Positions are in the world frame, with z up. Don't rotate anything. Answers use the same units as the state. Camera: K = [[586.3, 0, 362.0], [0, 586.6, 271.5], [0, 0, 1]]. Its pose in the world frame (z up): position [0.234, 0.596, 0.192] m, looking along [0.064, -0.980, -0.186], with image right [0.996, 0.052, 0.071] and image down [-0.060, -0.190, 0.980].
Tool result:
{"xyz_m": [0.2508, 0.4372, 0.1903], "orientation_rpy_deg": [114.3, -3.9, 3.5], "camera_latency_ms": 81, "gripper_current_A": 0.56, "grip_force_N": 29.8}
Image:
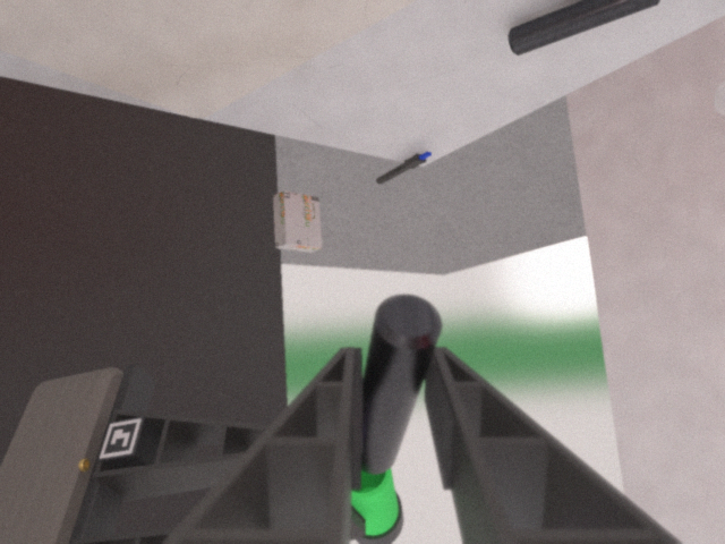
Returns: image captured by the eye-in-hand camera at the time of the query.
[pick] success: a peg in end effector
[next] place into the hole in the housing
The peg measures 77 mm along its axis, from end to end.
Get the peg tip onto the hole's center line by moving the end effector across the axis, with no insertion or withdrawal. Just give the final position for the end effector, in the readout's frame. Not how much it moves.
[0.2465, 0.4378, 0.1922]
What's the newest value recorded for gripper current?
0.56 A
